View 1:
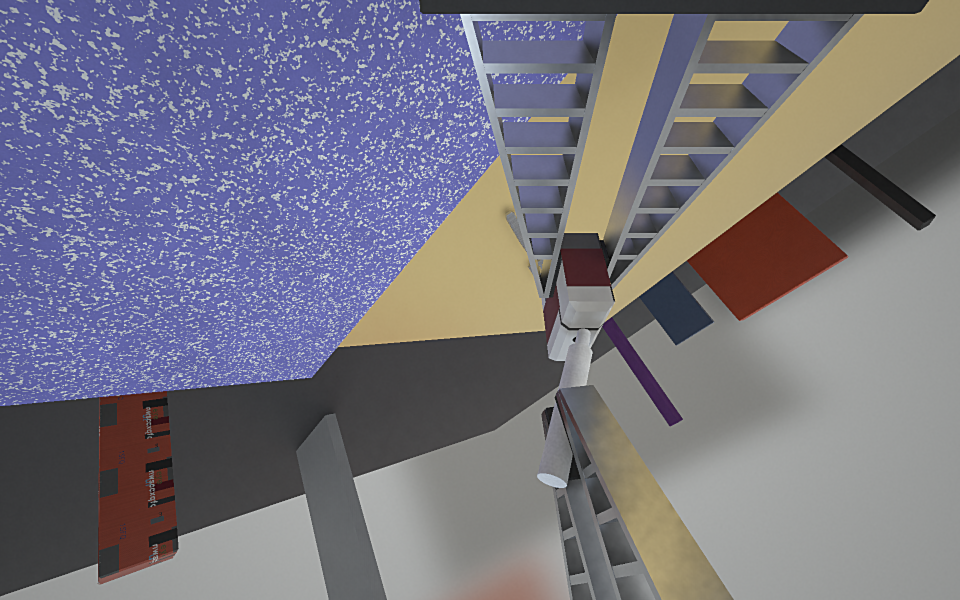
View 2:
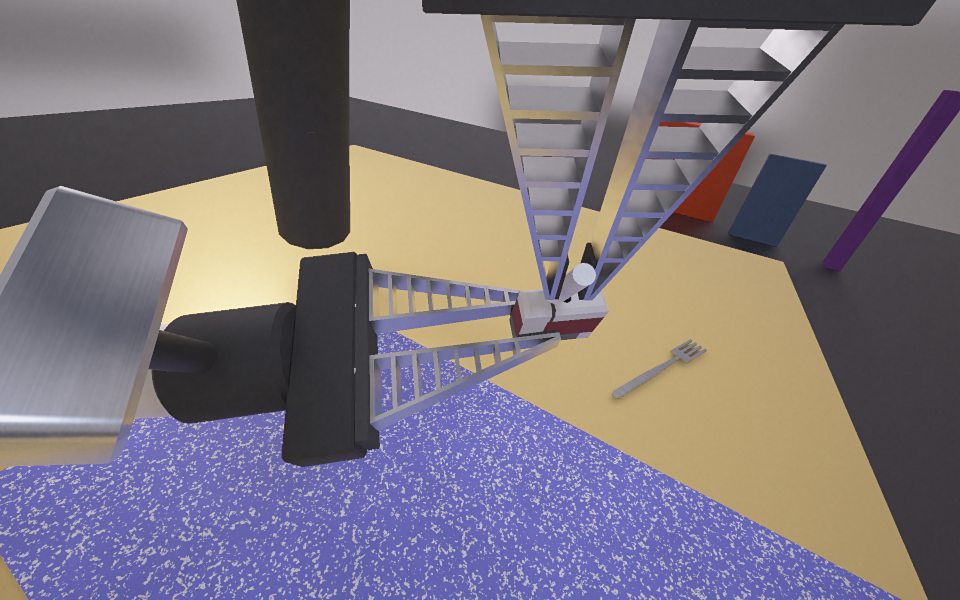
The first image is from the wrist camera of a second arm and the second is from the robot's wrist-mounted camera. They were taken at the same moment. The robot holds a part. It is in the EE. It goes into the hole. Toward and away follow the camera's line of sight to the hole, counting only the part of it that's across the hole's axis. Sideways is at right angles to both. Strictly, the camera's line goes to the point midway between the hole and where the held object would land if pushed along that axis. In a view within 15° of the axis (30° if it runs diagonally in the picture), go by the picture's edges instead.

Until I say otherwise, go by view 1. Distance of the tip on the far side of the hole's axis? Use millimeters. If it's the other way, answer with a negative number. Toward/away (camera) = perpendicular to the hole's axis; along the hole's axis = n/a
-7.0

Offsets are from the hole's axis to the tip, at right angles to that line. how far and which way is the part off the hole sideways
1.8 mm right

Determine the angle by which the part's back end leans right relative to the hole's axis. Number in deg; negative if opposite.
-17

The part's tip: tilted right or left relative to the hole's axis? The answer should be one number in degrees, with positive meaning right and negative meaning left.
17

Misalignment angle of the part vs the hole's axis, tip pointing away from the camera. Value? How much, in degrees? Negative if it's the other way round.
13

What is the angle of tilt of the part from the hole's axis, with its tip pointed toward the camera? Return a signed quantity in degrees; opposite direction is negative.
-13
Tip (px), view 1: [584, 332]
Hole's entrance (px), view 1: [580, 339]
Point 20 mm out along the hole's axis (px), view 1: [589, 392]
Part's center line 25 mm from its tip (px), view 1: [570, 394]
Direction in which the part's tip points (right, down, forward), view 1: [0.34, -0.69, 0.64]
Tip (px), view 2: [552, 298]
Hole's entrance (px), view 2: [565, 297]
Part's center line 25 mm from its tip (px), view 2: [565, 288]
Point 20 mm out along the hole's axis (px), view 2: [579, 274]
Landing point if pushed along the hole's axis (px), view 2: [551, 299]
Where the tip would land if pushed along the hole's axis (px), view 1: [583, 329]
